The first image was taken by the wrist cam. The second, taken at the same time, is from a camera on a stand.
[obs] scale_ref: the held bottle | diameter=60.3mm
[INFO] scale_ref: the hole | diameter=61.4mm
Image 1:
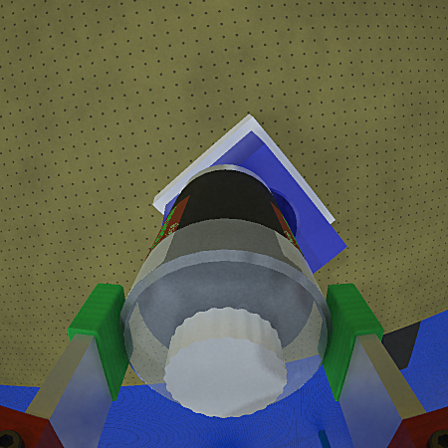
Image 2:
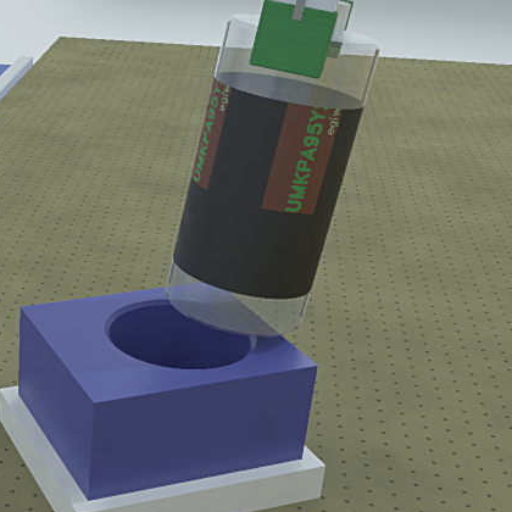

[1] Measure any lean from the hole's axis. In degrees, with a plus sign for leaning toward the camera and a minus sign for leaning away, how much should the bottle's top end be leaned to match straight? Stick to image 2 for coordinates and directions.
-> +5°

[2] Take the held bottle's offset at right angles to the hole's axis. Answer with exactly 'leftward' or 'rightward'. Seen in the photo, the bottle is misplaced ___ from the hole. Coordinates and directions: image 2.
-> rightward

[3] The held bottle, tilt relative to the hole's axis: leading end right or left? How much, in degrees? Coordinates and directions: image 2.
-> Left, 7°

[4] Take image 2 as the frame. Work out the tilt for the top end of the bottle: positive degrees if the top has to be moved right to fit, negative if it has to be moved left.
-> -7°

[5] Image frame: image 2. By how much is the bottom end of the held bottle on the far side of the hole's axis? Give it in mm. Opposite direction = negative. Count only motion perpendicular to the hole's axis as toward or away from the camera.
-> 15.4

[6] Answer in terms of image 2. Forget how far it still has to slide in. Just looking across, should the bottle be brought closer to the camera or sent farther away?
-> closer

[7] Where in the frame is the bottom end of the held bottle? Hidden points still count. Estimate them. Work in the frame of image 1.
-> (225, 212)

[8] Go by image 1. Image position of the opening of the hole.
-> (253, 233)

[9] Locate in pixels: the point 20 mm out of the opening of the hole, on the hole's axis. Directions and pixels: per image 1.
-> (258, 248)

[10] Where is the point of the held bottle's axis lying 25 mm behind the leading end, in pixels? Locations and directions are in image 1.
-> (225, 227)

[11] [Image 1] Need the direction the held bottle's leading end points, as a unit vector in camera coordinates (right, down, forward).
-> [0.00, -0.24, 0.97]

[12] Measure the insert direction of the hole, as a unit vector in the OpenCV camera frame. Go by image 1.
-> [-0.10, -0.34, 0.93]

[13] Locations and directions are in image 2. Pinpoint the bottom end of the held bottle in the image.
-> (231, 308)

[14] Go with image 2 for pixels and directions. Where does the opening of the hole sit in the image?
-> (179, 332)

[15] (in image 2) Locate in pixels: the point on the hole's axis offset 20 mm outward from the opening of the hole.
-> (183, 290)

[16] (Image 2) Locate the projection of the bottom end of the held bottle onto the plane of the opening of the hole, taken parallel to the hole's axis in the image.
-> (230, 321)

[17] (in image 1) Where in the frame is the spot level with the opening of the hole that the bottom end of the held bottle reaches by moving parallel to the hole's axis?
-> (224, 208)
